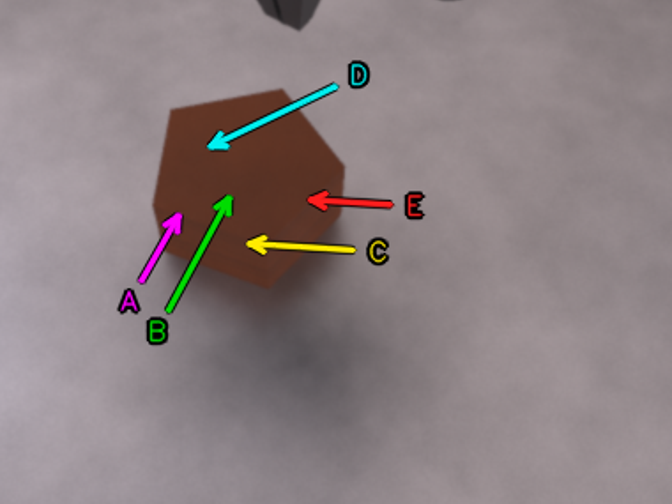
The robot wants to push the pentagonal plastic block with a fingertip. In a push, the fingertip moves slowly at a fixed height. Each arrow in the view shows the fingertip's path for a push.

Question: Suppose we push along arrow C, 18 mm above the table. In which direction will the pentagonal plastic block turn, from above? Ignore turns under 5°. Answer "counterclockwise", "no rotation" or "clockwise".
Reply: clockwise
